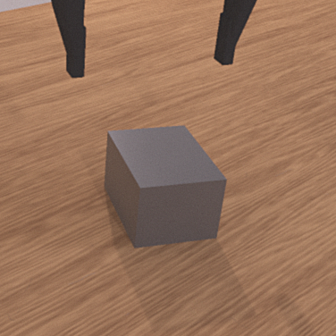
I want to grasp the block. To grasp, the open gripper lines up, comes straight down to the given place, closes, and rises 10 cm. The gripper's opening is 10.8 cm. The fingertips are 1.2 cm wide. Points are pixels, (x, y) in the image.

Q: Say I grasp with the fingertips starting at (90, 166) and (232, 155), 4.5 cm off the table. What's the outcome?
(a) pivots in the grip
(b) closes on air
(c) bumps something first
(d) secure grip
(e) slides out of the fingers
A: d
